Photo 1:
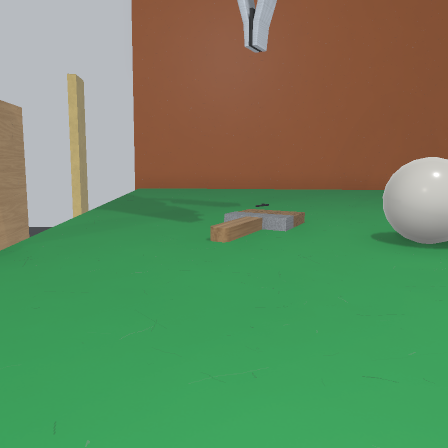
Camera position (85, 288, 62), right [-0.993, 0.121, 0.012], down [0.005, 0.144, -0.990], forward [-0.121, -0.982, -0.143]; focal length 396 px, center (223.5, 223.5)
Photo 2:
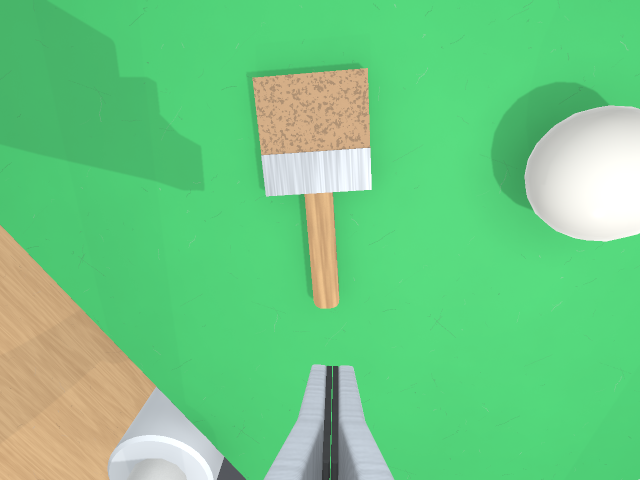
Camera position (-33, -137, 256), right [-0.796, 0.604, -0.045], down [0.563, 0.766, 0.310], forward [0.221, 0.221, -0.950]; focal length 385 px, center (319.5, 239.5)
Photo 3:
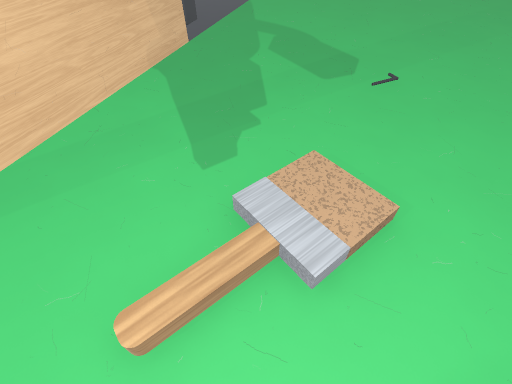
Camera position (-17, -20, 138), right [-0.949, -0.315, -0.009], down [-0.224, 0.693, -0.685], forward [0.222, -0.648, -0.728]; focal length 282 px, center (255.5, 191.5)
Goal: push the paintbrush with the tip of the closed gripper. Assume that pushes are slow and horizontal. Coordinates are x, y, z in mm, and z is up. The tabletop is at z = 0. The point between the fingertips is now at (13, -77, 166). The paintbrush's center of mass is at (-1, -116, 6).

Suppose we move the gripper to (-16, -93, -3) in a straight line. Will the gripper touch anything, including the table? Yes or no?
Yes
